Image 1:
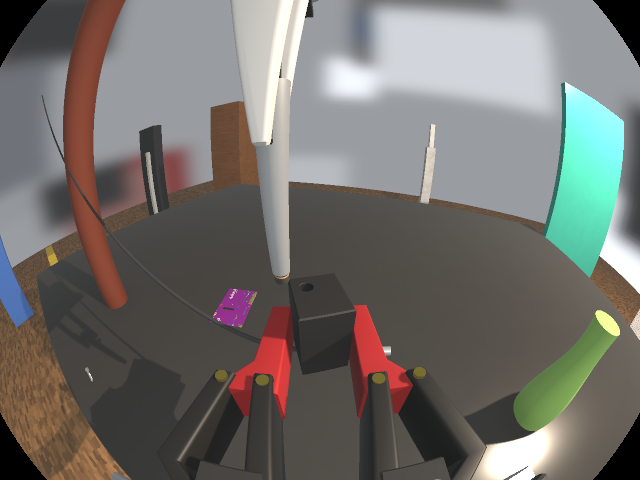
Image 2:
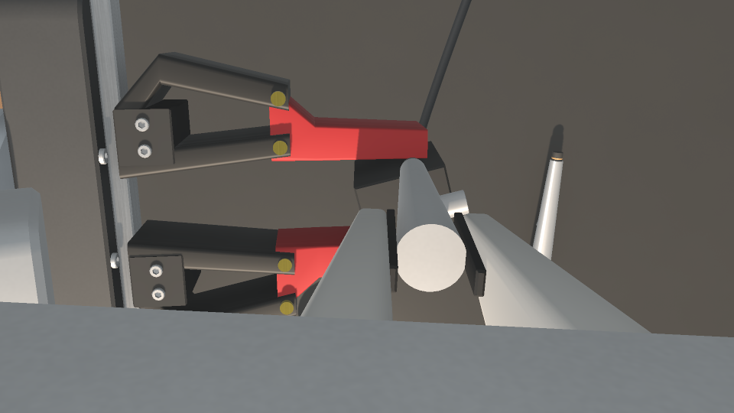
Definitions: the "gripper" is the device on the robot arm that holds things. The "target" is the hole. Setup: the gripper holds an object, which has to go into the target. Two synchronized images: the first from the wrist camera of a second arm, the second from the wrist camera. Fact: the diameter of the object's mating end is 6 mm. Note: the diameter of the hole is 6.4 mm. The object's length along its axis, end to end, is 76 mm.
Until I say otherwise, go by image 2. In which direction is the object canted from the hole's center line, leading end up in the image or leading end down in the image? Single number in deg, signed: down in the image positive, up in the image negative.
0
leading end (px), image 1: (282, 280)
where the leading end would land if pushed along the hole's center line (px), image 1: (283, 292)
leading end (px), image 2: (412, 167)
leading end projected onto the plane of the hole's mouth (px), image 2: (410, 162)
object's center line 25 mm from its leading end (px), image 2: (416, 188)
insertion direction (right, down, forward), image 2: [-0.01, -0.28, 0.96]
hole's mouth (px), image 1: (306, 287)

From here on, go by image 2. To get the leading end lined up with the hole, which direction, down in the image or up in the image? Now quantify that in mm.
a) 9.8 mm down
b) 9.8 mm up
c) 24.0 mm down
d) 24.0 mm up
a

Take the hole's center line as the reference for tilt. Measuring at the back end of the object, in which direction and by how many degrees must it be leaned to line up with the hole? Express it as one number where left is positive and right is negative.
-2°

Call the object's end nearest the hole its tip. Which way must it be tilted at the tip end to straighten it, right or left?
left

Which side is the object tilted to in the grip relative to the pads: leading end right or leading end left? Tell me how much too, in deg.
0°

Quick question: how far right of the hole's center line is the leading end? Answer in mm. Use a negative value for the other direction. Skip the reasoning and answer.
-4.0

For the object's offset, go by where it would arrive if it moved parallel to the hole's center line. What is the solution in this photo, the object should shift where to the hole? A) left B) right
B
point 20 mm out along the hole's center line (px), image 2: (430, 213)
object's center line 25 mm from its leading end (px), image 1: (277, 225)
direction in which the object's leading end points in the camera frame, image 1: [0.00, 0.89, 0.45]
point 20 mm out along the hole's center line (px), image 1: (305, 247)
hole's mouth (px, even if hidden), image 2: (423, 194)

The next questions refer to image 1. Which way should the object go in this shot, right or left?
It should go right.

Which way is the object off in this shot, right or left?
It's off to the left.
